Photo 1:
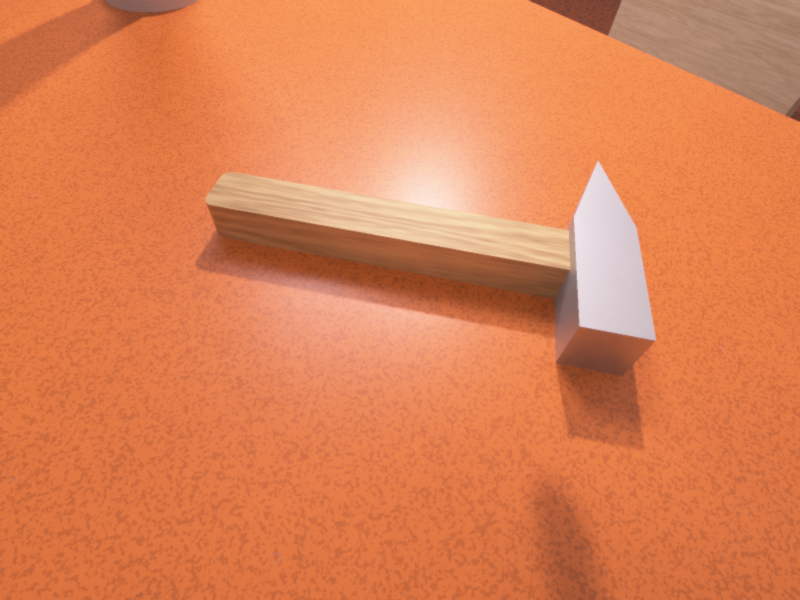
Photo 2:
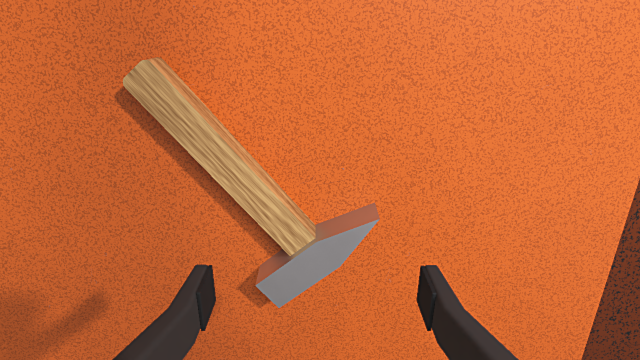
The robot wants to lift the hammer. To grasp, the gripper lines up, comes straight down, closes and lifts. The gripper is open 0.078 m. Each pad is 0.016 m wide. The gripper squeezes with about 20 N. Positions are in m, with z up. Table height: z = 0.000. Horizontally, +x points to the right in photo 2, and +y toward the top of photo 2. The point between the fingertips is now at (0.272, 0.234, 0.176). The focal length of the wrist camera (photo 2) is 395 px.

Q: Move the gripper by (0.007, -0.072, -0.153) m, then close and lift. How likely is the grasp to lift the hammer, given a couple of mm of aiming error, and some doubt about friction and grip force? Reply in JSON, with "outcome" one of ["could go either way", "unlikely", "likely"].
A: {"outcome": "could go either way"}
